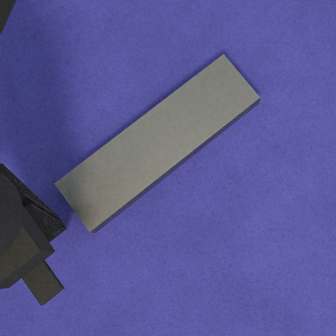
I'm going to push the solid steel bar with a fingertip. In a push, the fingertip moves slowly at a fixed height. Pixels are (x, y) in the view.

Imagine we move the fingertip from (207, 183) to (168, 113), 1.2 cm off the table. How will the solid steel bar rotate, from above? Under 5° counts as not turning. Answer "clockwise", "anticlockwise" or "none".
anticlockwise
